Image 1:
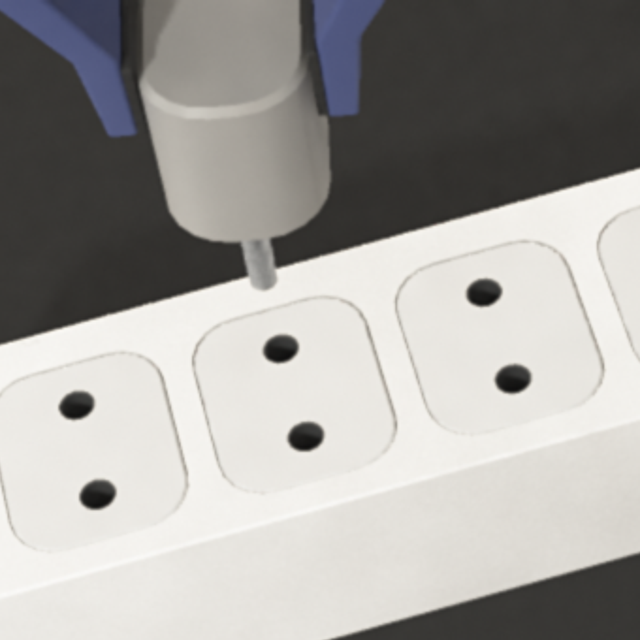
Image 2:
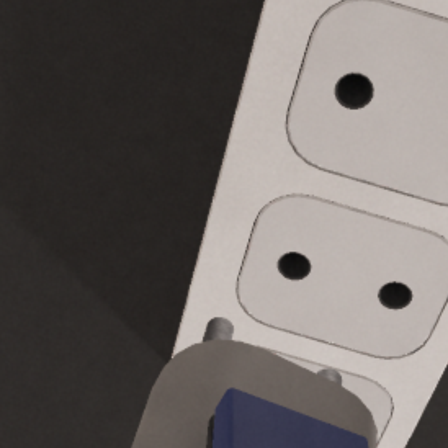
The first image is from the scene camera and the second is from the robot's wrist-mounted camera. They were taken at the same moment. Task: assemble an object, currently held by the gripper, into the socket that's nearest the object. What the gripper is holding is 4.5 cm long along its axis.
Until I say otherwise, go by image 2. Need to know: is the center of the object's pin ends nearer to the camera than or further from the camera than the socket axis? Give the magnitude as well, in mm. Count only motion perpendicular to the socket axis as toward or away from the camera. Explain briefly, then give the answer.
Image 2: leading end at (275, 352), socket at (344, 281)
Image 1: leading end at (263, 236), socket at (293, 392)
Let g be the gap along the axis, d the offset away from image 2's camera, and s the offset to the right in image 2
s ≈ -9.6 mm
In image 2 it looks 12.3 mm out along the axis: 0.57 g + 0.82 d + 0.04 s = 12.3
In image 1 it looks 24.8 mm out along the axis: 0.62 g - 0.13 d - 0.77 s = 24.8
Solving: g = 27.3 mm, d = -3.5 mm
Answer: Nearer, 3.5 mm
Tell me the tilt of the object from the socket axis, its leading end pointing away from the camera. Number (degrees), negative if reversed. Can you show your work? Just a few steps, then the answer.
If it were straight, the object would be seen about 40° from end-on
It's seen about 37° from end-on
Its tail end leans 40 - 37 = 3° nearer to the camera, so its leading end points further from the camera
Answer: 3
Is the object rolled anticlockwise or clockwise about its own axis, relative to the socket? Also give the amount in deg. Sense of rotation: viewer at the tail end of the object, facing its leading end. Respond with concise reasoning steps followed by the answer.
Across its leading end, its midline runs from (208, 320) to (340, 382)
Matched to the socket, that would run from (204, 331) to (345, 372)
So it's rolled about 11° clockwise
Answer: Clockwise, 11°
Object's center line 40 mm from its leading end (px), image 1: (226, 54)
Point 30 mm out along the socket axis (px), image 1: (261, 275)
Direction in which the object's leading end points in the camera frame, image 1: [0.07, 0.52, 0.85]
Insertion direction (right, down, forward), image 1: [0.11, 0.51, 0.85]
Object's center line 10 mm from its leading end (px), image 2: (267, 392)
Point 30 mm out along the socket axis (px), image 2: (331, 390)
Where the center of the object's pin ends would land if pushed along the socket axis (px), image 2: (294, 256)
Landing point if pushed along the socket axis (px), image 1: (292, 343)
